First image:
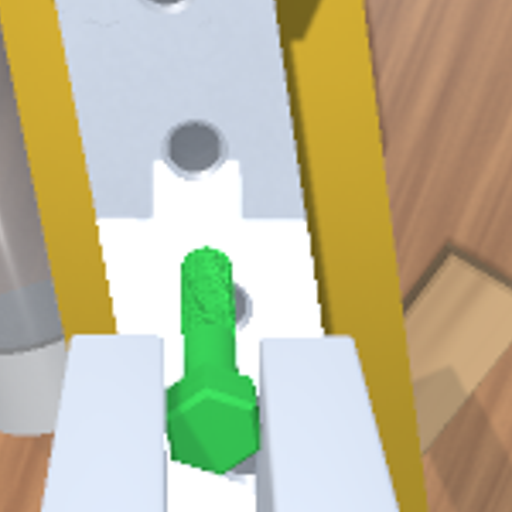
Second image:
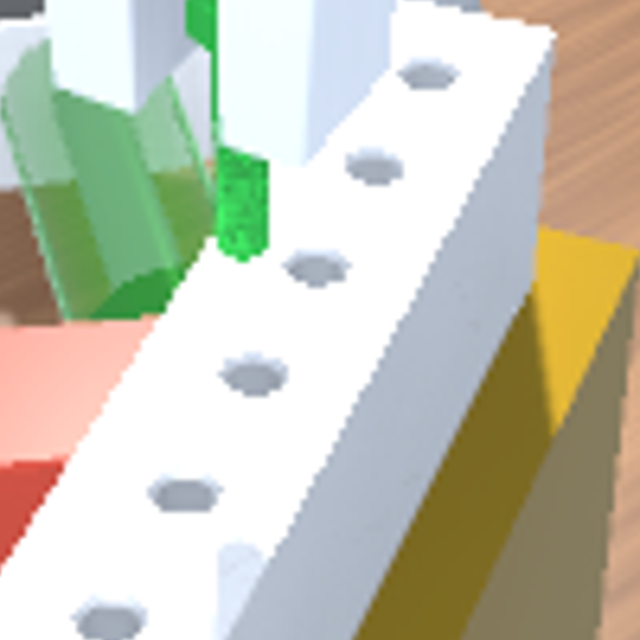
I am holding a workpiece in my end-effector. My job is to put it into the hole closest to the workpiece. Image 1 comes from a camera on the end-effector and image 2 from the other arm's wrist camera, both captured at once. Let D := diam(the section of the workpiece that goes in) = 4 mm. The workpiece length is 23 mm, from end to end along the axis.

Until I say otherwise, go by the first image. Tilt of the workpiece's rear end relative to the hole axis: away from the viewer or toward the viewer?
away

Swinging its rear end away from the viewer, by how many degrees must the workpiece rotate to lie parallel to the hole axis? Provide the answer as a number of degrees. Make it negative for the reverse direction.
-4.1

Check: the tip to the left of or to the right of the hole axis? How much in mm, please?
right, 0.5 mm

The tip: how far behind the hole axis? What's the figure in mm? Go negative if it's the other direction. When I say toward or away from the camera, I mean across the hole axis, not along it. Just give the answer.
3.6

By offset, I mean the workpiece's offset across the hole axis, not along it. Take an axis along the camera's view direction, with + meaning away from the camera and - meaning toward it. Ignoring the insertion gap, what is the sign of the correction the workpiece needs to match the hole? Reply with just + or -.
-
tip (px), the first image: (206, 267)
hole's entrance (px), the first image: (194, 150)
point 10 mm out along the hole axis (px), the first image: (196, 200)
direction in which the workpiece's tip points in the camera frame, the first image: [0.00, -0.49, 0.87]
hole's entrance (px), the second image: (253, 374)
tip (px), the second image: (242, 245)
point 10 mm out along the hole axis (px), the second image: (256, 267)
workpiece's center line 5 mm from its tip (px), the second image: (241, 191)
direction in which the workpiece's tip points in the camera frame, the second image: [-0.01, 0.74, 0.67]
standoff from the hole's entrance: 14.5 mm
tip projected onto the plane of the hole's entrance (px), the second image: (238, 403)
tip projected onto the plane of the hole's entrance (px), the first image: (202, 191)

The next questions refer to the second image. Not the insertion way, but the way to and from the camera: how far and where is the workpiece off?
3.5 mm too close to the camera

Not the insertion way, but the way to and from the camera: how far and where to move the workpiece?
3.5 mm farther from the camera
